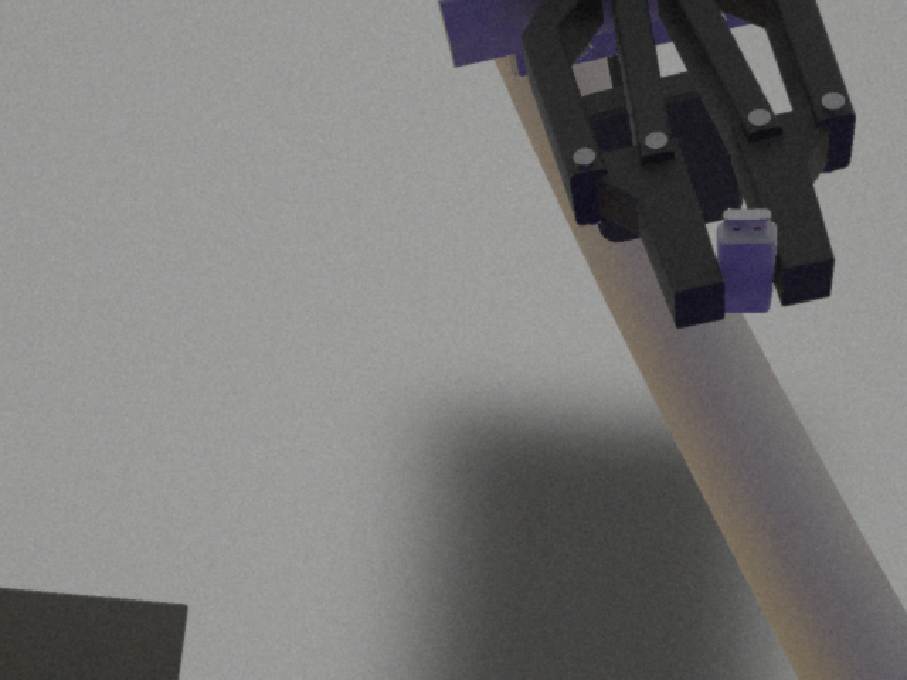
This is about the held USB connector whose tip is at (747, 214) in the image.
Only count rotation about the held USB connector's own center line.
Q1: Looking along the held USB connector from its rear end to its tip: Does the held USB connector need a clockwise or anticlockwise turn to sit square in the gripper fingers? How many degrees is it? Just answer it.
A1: Clockwise, 15 deg

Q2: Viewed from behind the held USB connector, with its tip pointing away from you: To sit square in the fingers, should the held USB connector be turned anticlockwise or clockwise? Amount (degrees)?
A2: Clockwise, 15 deg
